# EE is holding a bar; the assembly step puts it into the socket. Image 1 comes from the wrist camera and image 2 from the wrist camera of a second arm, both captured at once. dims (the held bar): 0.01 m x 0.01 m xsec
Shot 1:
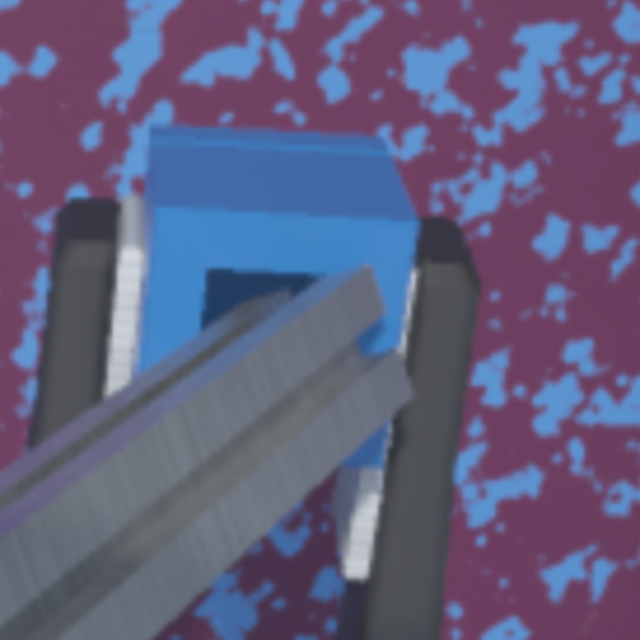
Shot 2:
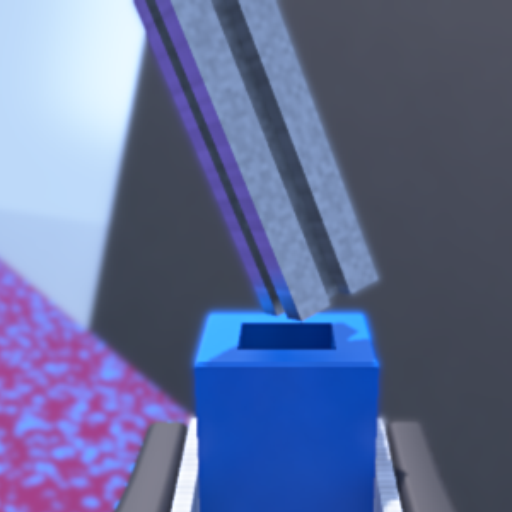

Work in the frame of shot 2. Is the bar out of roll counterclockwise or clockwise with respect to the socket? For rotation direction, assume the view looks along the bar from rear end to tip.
Counterclockwise
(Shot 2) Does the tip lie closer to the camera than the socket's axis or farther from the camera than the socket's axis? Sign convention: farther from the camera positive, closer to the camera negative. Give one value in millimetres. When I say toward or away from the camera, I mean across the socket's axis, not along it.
+1.0
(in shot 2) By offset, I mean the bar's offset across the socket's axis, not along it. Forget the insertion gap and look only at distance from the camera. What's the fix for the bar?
Move it toward the camera.
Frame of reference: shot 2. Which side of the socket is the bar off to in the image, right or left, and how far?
Right, 3.7 mm
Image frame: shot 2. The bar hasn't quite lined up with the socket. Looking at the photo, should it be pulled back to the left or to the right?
It should be pulled back to the left.
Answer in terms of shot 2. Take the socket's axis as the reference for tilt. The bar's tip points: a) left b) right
b
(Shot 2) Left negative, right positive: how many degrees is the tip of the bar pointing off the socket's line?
22°
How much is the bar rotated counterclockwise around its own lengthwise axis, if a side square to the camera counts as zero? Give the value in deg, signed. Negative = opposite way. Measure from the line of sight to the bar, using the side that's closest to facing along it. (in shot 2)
+23
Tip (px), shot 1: (327, 348)
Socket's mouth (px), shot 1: (270, 341)
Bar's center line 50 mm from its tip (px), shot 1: (54, 567)
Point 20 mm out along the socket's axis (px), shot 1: (287, 430)
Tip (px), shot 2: (320, 297)
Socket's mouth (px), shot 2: (286, 335)
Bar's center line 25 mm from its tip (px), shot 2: (230, 71)
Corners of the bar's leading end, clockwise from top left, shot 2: (264, 313), (336, 275), (379, 279), (302, 321)
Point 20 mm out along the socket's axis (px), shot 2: (286, 147)
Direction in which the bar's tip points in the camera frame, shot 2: [0.37, 0.86, 0.36]
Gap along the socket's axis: 4.1 mm
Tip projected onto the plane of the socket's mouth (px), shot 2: (319, 332)
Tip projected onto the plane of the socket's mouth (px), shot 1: (323, 332)
